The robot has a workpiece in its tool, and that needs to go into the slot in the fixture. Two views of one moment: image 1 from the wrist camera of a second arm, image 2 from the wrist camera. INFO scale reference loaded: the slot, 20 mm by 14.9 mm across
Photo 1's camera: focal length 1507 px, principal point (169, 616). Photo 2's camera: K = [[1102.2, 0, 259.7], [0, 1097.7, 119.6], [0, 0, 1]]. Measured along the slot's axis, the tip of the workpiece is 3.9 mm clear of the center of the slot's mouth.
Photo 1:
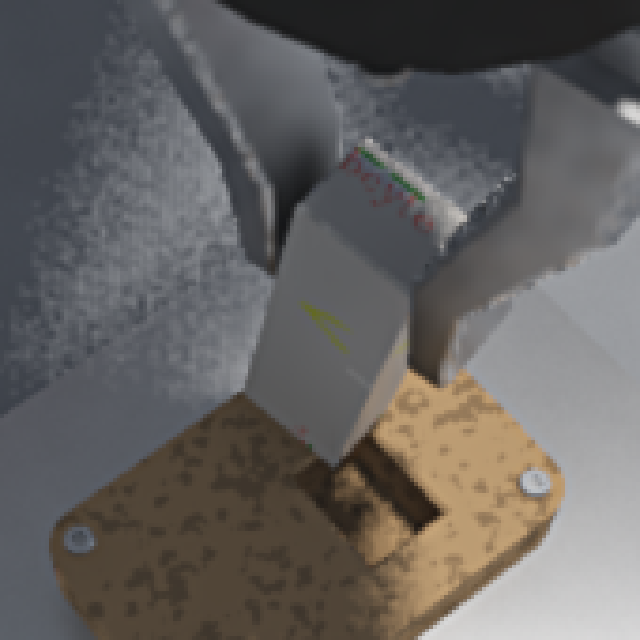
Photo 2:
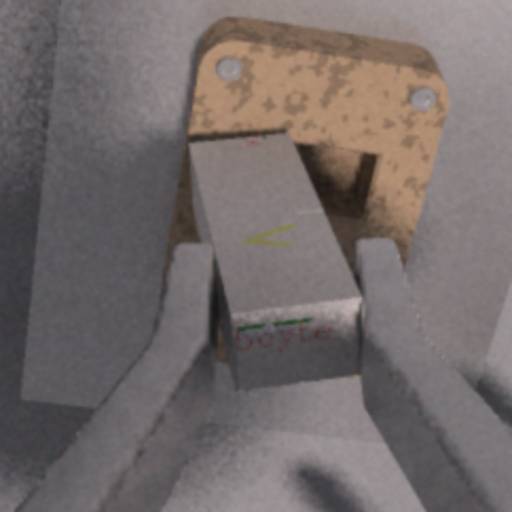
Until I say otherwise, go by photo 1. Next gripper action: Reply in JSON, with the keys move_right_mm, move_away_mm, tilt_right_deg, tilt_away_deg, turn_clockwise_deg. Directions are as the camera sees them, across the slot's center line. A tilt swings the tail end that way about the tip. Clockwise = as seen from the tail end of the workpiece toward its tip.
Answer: {"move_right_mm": 10.3, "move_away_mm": -12.9, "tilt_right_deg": -7, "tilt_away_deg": 4, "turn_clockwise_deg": 12}
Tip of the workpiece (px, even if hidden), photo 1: (314, 401)
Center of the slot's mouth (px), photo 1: (367, 492)
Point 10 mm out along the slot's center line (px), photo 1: (373, 464)
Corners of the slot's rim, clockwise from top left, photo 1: (291, 474), (363, 423), (444, 511), (372, 565)
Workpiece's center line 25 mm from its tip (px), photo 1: (343, 331)
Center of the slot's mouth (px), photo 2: (320, 182)
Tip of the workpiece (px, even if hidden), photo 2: (240, 169)
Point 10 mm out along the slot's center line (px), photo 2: (324, 208)
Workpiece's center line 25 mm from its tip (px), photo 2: (262, 236)
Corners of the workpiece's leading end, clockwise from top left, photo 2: (191, 144), (285, 134), (287, 193), (195, 203)
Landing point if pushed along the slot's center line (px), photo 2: (240, 160)
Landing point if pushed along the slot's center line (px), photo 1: (313, 413)
